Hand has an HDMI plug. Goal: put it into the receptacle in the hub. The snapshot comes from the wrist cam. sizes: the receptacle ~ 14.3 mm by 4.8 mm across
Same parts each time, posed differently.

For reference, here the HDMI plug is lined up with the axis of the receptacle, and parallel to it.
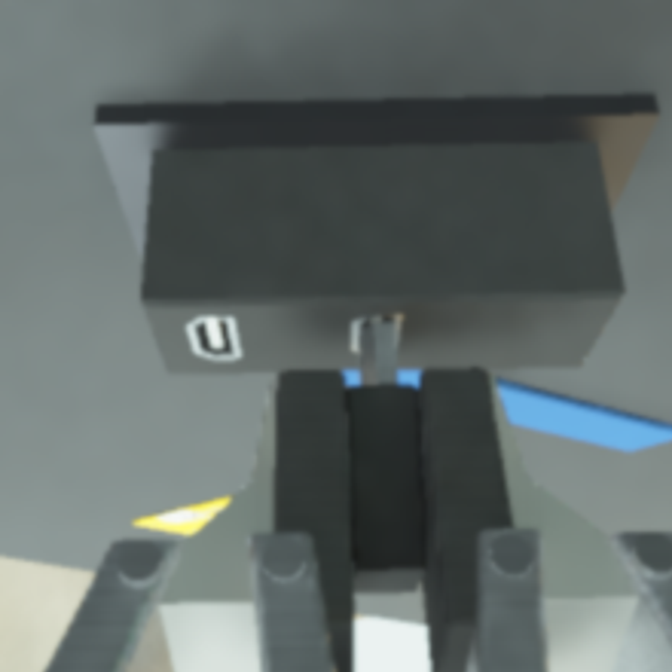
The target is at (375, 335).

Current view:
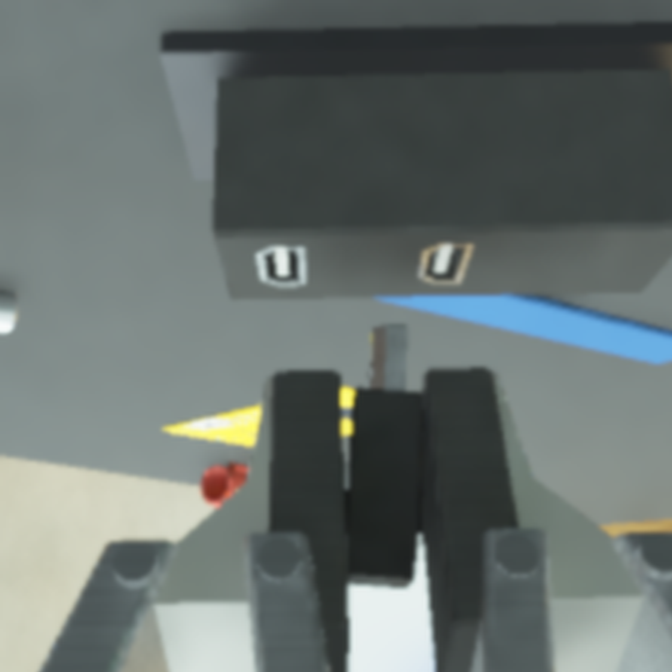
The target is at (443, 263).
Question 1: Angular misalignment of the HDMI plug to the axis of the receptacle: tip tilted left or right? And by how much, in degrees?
right, 5°

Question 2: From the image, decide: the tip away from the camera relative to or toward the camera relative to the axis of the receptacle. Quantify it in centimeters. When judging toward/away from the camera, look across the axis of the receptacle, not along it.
away, 0.31 cm

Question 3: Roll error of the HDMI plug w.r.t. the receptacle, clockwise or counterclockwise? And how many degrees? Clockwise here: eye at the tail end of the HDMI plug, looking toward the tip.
0°
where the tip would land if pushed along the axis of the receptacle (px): (384, 273)

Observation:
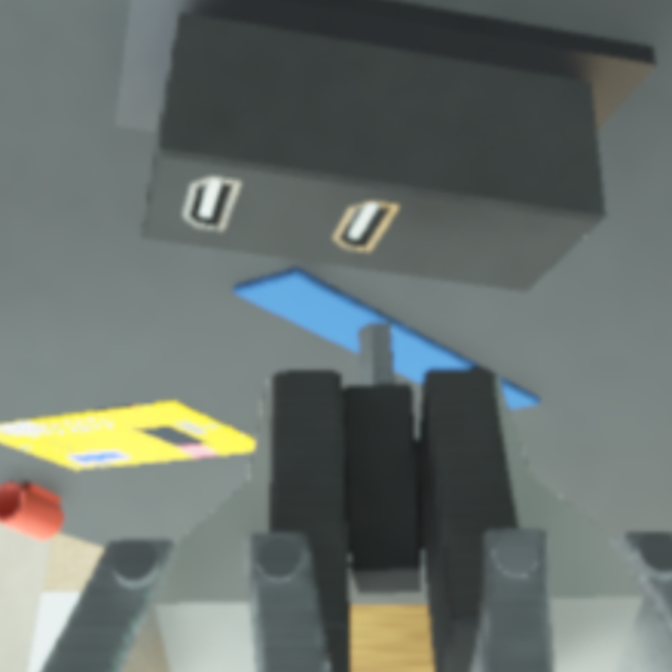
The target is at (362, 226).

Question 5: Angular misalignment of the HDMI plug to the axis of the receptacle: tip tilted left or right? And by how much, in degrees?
left, 4°

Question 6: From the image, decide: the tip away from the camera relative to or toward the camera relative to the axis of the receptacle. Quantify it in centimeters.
away, 0.24 cm

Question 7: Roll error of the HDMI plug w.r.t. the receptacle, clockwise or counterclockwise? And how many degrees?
counterclockwise, 18°
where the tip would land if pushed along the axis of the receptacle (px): (378, 233)

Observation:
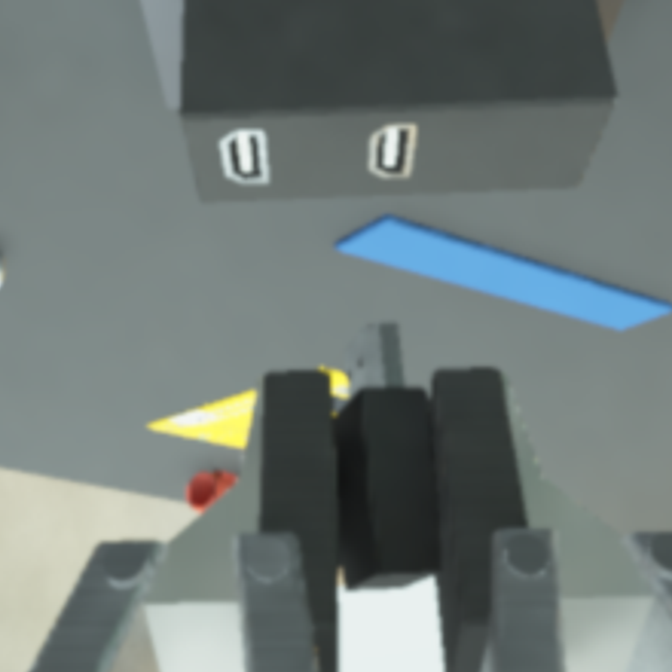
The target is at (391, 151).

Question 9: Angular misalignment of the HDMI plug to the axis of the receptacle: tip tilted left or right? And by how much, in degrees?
left, 2°

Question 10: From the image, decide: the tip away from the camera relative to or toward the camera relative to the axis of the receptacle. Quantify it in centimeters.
toward, 0.05 cm

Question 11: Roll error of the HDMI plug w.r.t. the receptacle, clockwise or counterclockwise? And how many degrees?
clockwise, 13°
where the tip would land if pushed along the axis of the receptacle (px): (355, 153)

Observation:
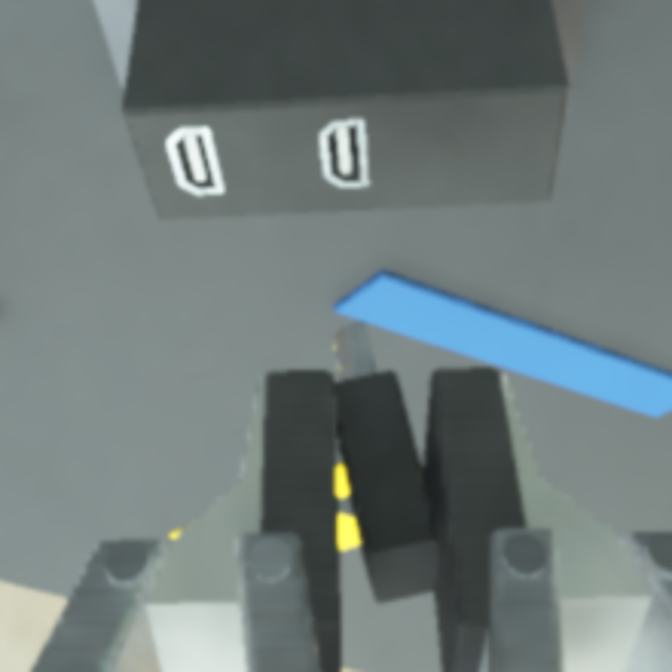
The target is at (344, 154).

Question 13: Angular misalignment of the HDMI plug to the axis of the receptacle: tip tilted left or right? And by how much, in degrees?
left, 10°

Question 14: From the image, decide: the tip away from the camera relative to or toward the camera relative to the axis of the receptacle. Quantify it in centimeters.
away, 1.01 cm

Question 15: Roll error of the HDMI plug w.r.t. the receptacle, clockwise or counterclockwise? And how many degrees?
counterclockwise, 1°
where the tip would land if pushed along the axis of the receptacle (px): (346, 194)

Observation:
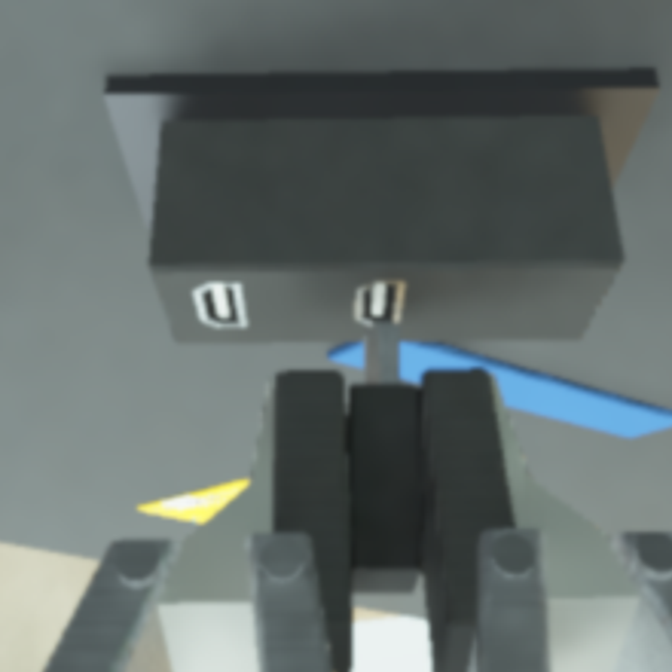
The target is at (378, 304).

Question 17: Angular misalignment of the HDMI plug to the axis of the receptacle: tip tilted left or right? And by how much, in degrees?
right, 2°

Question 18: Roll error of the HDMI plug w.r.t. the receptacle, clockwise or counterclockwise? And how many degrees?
0°
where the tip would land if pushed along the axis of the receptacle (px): (378, 304)
